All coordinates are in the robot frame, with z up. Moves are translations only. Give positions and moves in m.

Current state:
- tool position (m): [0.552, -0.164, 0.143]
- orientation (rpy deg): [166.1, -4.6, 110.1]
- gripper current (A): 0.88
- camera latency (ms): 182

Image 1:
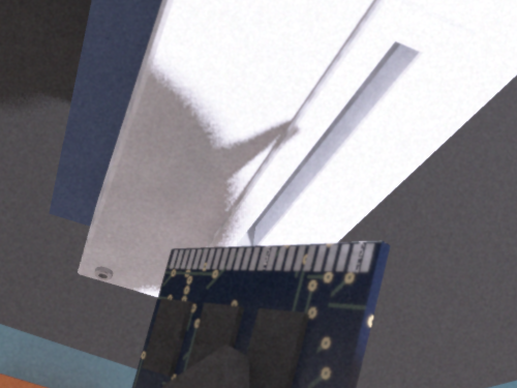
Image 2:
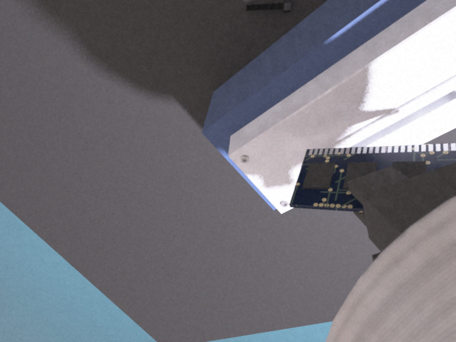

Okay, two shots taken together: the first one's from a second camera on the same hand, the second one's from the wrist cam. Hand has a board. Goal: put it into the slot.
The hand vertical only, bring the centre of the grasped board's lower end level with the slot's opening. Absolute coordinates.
[0.552, -0.164, 0.131]
